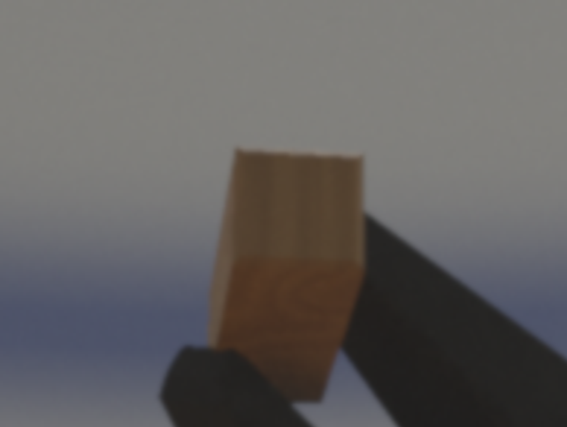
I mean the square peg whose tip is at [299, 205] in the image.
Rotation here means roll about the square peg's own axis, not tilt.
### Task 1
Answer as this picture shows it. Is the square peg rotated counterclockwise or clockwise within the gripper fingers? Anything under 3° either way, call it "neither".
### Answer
Counterclockwise
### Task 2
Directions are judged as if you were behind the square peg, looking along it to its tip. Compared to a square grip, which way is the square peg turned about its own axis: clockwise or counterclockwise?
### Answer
Clockwise
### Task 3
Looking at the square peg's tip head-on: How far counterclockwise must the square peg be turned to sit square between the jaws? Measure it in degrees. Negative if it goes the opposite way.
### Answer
-27
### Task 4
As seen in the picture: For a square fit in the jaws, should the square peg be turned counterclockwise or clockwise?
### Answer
Clockwise
